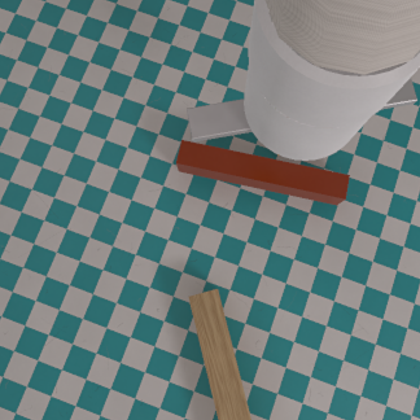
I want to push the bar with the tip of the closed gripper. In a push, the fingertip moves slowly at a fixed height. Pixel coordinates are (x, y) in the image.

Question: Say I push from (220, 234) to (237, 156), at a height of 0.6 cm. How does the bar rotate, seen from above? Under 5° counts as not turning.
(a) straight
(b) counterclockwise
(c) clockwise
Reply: c
